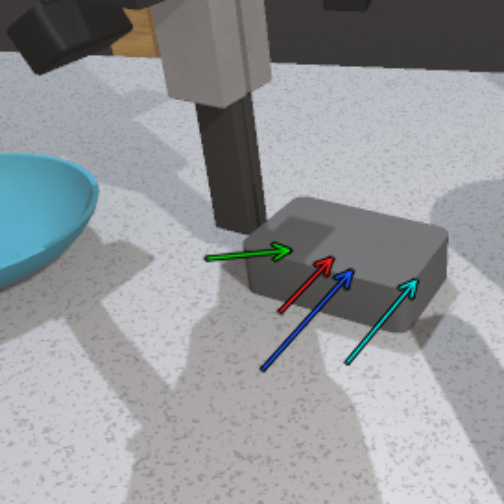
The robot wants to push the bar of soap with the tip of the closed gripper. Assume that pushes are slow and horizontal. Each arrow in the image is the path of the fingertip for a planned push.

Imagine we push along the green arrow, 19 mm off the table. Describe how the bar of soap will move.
It slides along with almost no turn.
